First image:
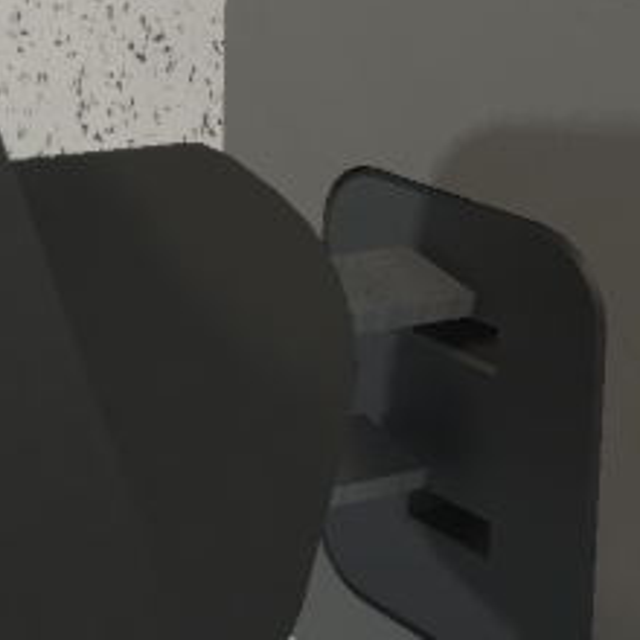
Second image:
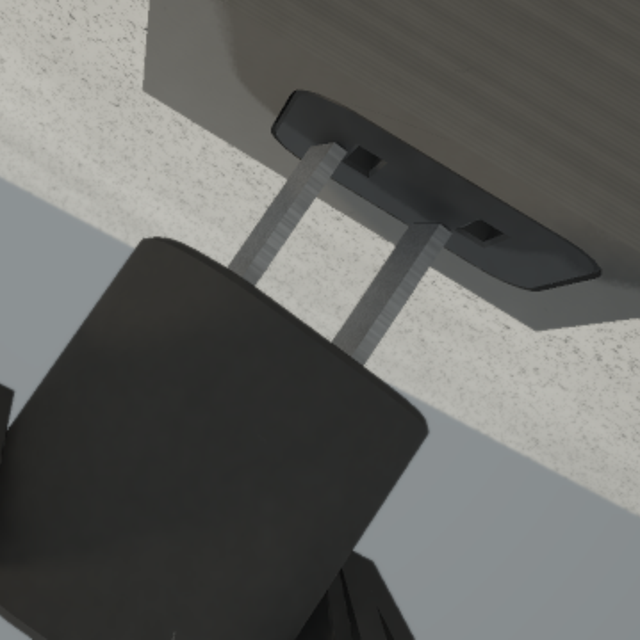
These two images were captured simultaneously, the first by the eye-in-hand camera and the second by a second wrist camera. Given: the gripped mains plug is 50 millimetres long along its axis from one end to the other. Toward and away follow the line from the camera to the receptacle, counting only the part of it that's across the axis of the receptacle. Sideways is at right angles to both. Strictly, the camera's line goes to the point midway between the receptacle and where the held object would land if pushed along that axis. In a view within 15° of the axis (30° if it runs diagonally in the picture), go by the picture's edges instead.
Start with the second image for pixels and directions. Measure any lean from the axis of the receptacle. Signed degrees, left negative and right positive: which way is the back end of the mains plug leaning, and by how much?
-3°

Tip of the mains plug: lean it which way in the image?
Left

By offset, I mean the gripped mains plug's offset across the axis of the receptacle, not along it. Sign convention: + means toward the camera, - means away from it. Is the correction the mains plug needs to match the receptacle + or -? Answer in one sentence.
The correction is +.

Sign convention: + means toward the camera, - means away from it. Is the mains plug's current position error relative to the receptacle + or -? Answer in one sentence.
The error is -.

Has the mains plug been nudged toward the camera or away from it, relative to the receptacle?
Away from it

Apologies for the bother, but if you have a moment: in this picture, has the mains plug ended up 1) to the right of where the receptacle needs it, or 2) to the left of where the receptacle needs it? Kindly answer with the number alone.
2
